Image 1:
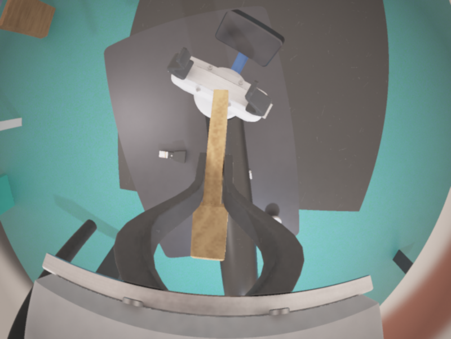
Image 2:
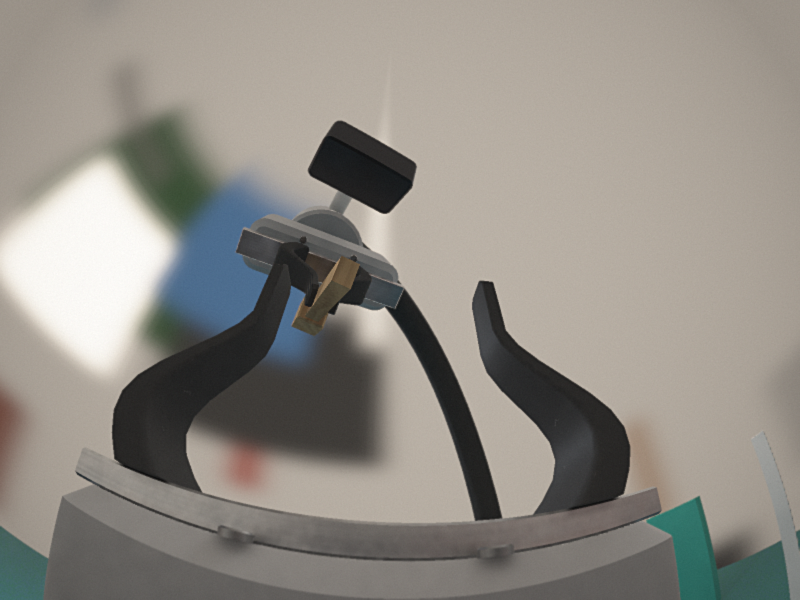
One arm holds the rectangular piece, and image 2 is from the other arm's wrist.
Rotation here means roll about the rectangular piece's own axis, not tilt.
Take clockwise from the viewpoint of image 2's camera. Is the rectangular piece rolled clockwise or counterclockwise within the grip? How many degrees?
Clockwise, 5°
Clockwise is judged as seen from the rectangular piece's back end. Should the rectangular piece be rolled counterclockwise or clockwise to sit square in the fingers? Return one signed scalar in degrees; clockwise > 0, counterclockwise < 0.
5
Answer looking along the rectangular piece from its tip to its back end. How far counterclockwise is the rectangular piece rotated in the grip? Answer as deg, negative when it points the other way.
-5
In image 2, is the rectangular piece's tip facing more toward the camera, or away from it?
Toward
